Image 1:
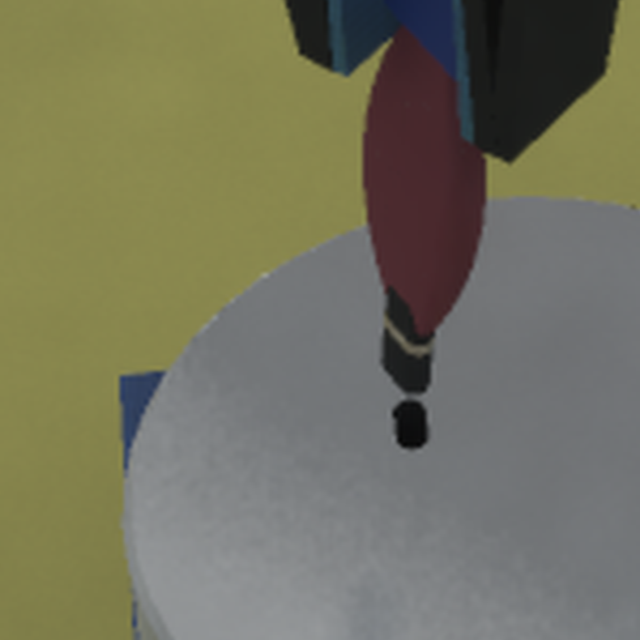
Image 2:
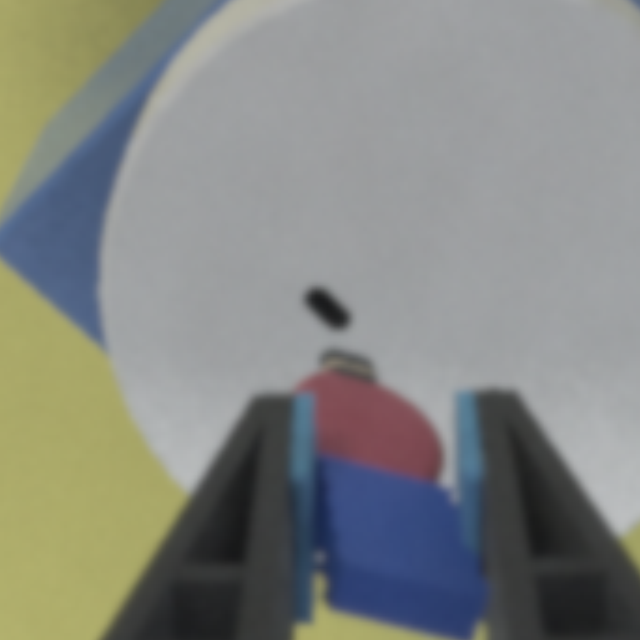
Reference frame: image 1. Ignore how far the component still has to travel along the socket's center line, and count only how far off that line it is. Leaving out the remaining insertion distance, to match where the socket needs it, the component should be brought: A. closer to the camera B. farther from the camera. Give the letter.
B
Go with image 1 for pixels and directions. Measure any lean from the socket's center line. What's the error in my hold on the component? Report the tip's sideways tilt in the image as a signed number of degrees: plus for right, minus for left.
-6°
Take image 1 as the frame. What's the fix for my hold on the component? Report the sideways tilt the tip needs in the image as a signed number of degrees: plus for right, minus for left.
6°
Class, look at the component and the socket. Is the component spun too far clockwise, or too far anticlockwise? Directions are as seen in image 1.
anticlockwise
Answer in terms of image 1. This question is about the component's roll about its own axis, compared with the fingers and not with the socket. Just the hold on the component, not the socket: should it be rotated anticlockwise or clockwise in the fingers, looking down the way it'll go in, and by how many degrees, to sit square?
Anticlockwise, 18°
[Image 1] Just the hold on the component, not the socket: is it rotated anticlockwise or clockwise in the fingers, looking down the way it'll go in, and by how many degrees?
Clockwise, 18°
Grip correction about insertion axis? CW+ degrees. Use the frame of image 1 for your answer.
-18°
